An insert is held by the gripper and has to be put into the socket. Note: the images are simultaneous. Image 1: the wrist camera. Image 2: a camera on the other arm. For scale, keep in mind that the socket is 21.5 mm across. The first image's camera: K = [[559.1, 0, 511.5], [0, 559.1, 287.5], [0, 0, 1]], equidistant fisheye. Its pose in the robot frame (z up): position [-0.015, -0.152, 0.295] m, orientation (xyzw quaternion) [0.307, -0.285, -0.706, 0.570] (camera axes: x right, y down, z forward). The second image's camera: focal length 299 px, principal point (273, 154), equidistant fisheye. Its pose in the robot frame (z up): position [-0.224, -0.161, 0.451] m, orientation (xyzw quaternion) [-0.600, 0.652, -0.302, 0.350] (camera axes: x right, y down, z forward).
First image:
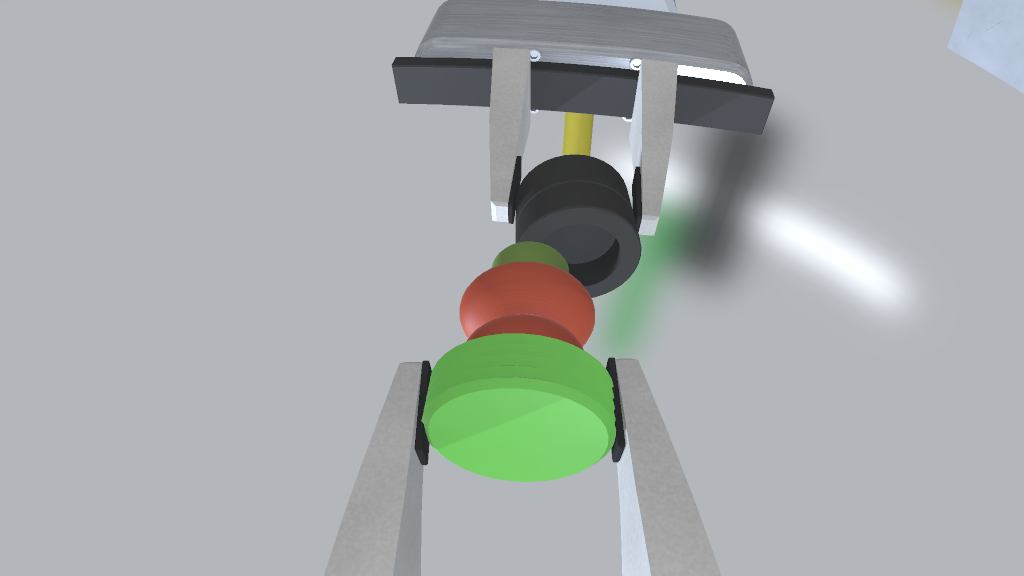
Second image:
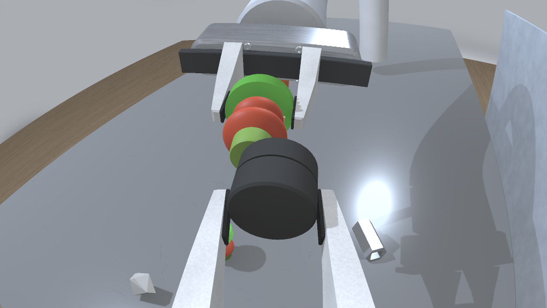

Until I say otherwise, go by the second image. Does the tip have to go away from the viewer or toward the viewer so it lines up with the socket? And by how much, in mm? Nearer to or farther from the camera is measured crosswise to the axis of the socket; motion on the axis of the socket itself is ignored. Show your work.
Tip at (250, 158), socket at (278, 168)
Gap along the axis ≈ 5.4 mm
Pushed straight in, it lands at (248, 167)
Its miss has a component of 4.7 px away from the viewer
Scale that way ≈ 1.78 px/mm
Offset = 4.7 / 1.78 = 2.6 mm
So: Toward, 2.6 mm
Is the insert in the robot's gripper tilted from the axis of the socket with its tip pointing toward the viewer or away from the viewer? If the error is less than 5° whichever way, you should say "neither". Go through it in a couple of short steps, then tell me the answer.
Tip at (250, 158)
30 mm back along its center line: (257, 120)
If it were straight, that would be at (261, 119)
The difference has a component of 2.0 px away from the viewer
At about 1.64 px/mm, that's 2.0 / 1.64 = 1.2 mm
Its back end leans asin(1.2 / 30) = 2° that way, so its tip points toward the viewer
So: neither
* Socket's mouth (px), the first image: (579, 257)
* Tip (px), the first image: (530, 270)
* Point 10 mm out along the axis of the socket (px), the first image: (582, 285)
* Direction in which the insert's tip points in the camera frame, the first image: [0.07, -0.69, 0.72]
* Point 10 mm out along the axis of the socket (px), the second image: (280, 152)
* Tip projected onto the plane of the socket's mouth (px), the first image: (530, 255)
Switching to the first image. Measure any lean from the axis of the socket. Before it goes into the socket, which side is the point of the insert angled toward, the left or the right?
It's angled toward the right.
